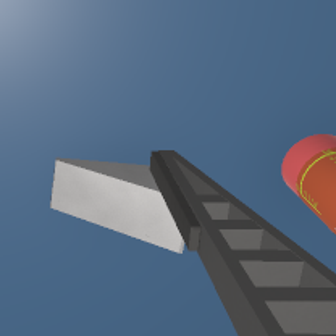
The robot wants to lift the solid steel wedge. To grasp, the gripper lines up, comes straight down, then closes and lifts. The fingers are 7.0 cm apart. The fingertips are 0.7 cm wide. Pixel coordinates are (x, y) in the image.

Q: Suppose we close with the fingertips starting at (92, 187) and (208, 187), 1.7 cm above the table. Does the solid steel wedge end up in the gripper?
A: No
